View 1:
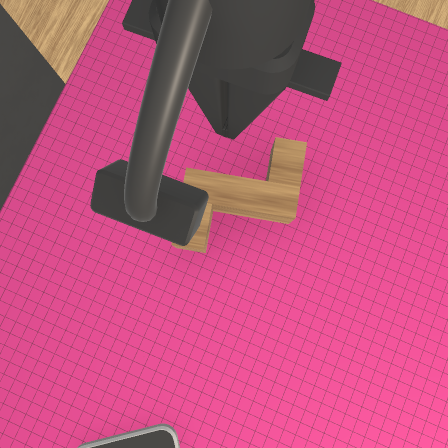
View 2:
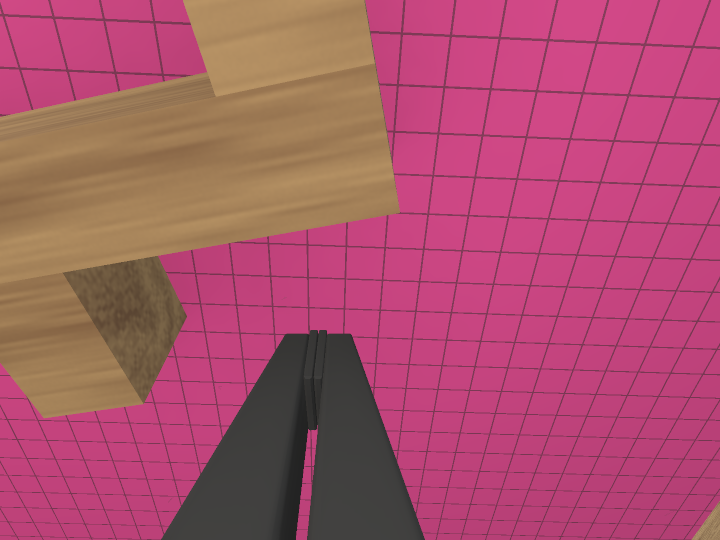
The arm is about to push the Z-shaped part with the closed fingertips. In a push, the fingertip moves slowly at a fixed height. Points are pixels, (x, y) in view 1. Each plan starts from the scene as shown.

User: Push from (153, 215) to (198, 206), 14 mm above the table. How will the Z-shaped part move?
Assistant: It slides along with almost no turn.

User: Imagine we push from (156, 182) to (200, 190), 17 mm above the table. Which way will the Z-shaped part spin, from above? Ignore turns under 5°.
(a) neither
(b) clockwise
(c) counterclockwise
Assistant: a

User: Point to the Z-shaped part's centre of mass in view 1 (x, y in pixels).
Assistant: (239, 196)
